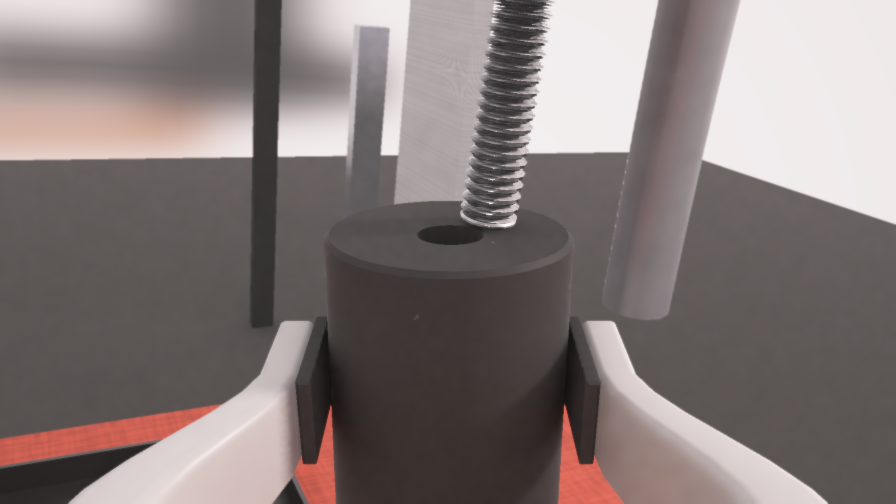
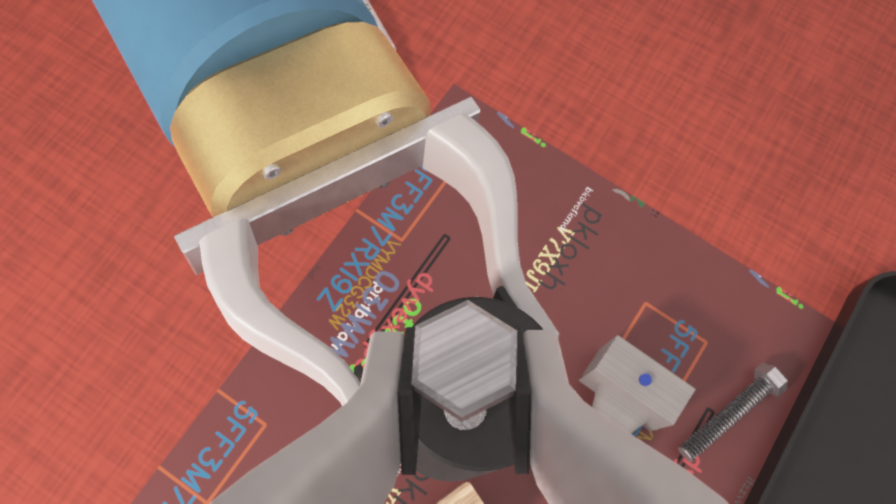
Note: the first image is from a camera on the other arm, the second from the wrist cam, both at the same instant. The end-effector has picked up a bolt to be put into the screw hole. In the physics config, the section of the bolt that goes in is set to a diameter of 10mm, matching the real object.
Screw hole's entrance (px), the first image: (450, 234)
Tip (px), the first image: (487, 220)
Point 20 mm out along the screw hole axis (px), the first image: (451, 111)
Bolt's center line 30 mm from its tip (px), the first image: (516, 40)
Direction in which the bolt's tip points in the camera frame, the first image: [-0.13, 0.92, 0.37]
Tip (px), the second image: (465, 408)
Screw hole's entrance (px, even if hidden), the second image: (474, 373)
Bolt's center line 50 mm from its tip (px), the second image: (464, 373)
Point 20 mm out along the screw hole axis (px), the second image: (488, 357)
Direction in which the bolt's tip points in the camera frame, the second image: [0.02, 0.31, 0.95]
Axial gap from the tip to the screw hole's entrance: 0.8 mm
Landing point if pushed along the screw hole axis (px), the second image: (464, 409)
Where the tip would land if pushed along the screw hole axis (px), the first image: (487, 224)

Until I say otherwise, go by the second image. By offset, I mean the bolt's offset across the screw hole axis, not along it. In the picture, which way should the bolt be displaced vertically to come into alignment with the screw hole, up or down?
Up

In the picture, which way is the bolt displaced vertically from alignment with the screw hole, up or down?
Down

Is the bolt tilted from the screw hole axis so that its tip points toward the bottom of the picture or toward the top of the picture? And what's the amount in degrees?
Up, 1 degree

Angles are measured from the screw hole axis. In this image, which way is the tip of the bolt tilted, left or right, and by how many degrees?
Right, 8 degrees

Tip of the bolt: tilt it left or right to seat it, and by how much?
Left by 8°
